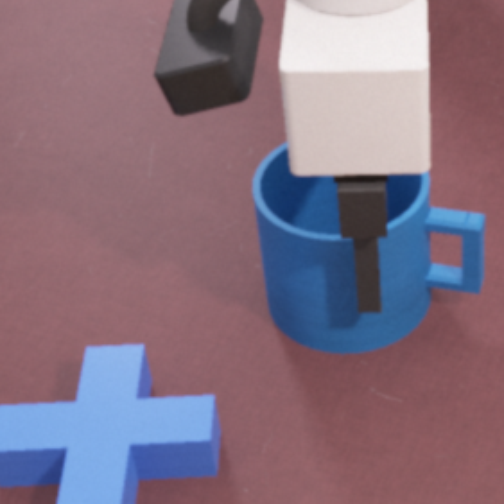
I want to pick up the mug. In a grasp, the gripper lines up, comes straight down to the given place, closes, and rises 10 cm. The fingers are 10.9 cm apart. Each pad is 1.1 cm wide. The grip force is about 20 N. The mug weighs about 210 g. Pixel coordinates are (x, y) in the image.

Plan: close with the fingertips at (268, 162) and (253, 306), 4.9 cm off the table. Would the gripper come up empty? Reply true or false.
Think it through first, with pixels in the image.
Way in: clear.
The fingers overlap it by 2.8 cm from their tips.
They meet a corner or a slope.
That's too steep for friction to hold.
Answer: true
